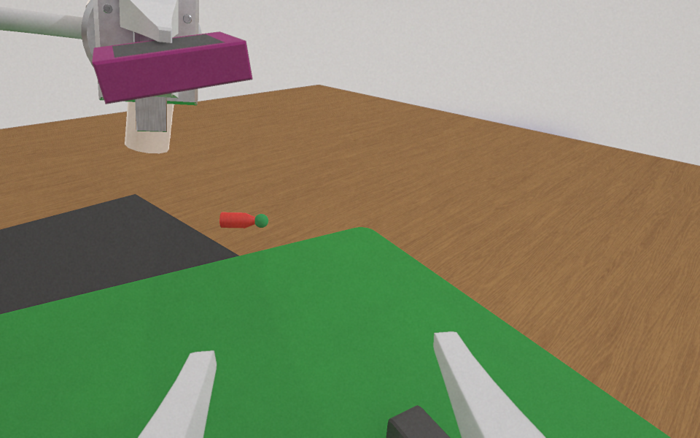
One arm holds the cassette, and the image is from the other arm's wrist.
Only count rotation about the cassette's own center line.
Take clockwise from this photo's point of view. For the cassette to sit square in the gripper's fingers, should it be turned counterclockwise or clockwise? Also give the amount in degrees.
13 degrees clockwise
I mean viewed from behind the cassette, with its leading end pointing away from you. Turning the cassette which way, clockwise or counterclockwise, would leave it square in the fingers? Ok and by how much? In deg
13 degrees counterclockwise
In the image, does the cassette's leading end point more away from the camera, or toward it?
Toward
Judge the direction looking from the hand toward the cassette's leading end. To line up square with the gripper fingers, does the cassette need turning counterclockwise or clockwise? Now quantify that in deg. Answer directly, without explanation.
13 degrees counterclockwise
